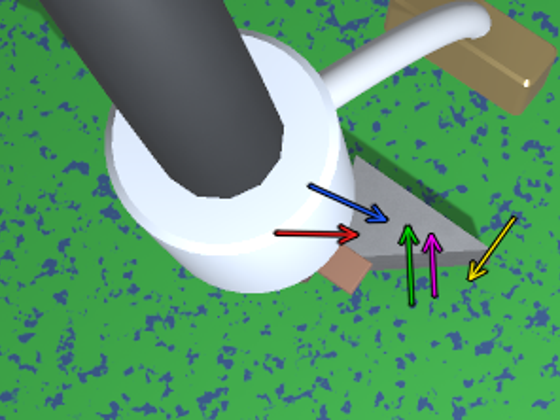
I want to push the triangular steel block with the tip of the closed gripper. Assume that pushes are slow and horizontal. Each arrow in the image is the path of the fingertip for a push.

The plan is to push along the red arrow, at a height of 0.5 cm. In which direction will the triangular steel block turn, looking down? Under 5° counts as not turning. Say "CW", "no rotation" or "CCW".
no rotation
